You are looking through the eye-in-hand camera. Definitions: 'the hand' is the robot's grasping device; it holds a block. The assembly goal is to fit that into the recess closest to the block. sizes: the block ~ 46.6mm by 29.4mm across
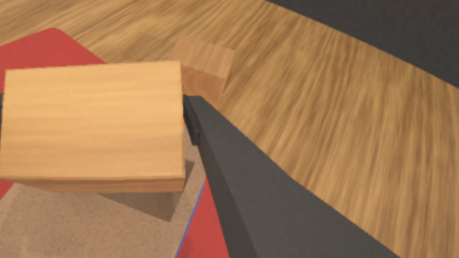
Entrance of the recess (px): (124, 168)
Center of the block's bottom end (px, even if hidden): (117, 152)
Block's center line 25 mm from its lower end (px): (105, 140)
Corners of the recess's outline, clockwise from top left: (87, 123), (195, 162), (169, 222), (49, 173)
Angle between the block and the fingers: 40 degrees
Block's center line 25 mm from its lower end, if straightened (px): (123, 101)
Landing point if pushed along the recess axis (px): (114, 173)
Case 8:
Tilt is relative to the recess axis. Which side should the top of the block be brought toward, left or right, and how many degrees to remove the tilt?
Right, 9°
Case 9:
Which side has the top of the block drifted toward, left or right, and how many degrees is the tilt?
Left, 9°
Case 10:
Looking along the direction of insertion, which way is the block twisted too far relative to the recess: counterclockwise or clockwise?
counterclockwise
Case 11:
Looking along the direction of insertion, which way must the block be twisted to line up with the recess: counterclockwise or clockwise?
clockwise
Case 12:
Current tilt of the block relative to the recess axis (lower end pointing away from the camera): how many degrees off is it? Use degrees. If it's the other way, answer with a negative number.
+34
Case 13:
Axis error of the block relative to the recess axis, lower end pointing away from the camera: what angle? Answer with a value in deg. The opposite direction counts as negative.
+34
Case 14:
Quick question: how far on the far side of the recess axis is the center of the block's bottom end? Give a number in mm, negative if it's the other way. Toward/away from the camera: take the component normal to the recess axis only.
-3.1
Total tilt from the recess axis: 35 degrees
